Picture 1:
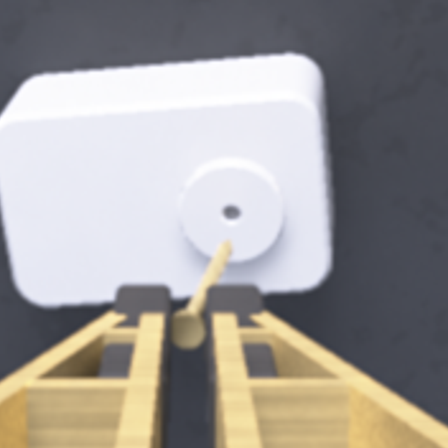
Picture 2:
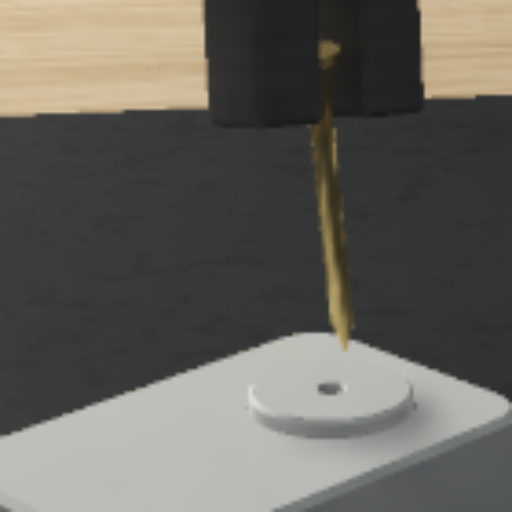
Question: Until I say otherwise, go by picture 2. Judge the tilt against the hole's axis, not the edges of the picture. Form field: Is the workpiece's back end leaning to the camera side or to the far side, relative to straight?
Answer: The back end leans 4° to the camera side.
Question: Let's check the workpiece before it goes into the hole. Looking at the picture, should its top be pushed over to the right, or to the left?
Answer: Right
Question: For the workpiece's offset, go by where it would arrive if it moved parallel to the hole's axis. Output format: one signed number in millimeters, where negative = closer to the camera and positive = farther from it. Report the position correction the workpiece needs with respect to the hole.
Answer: 2
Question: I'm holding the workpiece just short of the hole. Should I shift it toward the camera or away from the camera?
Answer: I should shift it away from the camera.
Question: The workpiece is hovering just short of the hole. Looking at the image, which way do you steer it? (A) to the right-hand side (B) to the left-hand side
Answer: B
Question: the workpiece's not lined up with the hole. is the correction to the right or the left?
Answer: to the left
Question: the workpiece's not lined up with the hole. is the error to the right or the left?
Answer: to the right
